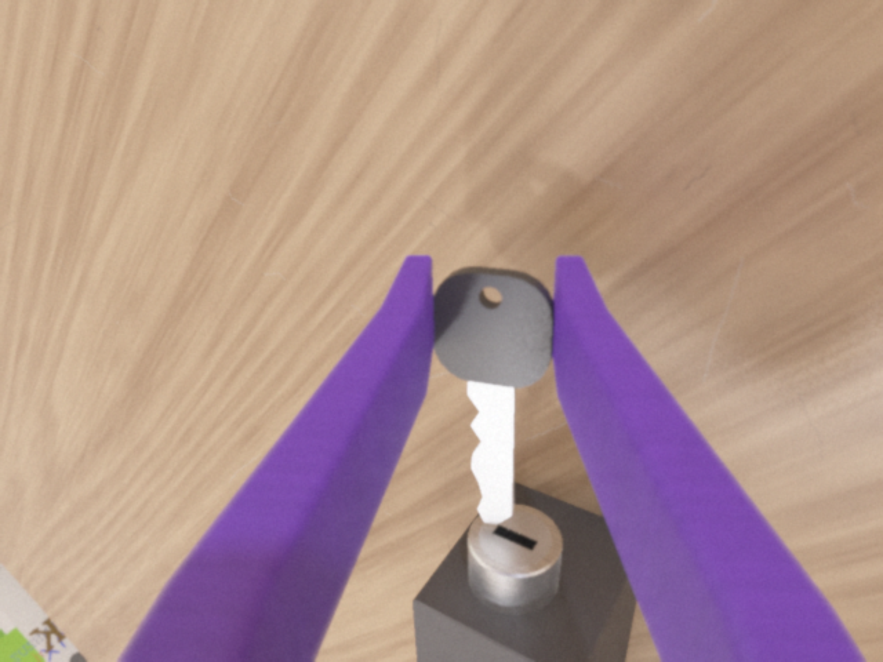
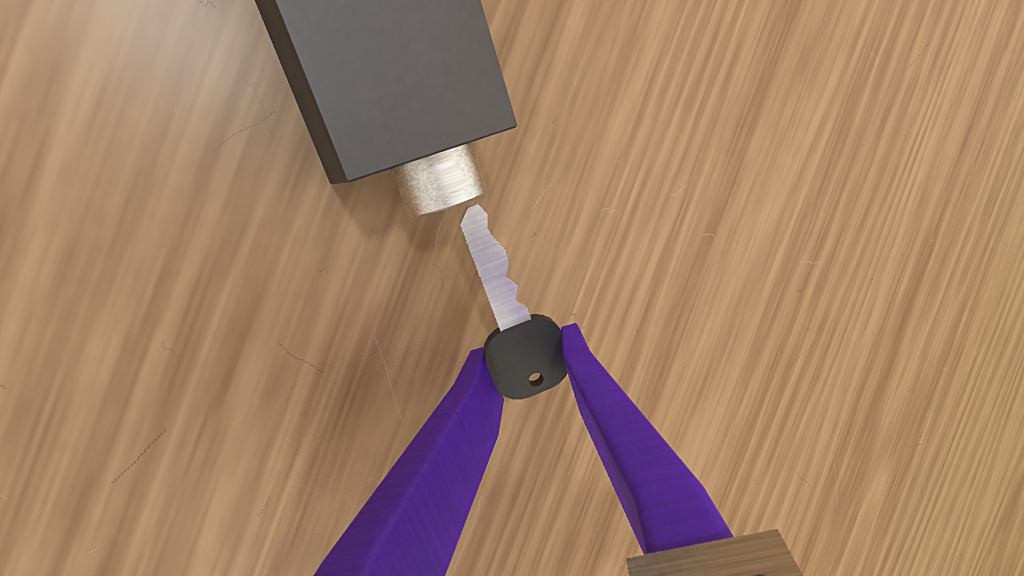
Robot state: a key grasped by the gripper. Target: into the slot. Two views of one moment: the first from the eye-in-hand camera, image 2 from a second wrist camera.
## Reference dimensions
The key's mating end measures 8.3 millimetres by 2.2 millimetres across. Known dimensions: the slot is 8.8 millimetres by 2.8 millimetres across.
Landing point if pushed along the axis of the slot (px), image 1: [491, 527]
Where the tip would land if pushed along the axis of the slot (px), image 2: [469, 195]
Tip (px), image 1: [491, 519]

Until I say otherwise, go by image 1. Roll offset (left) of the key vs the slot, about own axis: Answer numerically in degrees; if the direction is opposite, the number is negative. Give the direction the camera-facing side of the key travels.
-13

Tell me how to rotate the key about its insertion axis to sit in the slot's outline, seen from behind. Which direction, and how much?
Clockwise, 13 degrees

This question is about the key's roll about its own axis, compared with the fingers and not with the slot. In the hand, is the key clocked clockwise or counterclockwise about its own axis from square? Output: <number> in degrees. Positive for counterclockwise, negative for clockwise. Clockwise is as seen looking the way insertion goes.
-15
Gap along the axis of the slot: 2 mm

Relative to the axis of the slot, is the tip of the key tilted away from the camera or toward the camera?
Toward

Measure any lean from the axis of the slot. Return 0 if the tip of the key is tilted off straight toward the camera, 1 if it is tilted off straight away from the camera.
0
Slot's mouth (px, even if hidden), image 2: [448, 203]
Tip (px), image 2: [472, 205]
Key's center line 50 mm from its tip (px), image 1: [492, 288]
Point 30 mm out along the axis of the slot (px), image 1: [519, 418]
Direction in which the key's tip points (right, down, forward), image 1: [0.03, 0.89, 0.45]
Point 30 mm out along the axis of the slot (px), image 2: [489, 322]
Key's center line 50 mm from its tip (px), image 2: [535, 380]

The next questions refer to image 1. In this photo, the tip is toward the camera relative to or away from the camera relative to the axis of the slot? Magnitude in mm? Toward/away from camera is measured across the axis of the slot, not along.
Away, 2 mm

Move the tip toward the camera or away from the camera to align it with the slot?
Toward

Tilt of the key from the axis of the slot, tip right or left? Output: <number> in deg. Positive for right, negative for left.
1

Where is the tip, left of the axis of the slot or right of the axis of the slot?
Left
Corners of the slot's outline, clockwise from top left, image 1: [498, 524], [538, 541], [532, 551], [491, 533]
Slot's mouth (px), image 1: [515, 537]

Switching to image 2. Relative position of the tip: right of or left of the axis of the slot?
Right

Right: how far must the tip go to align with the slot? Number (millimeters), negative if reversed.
-5
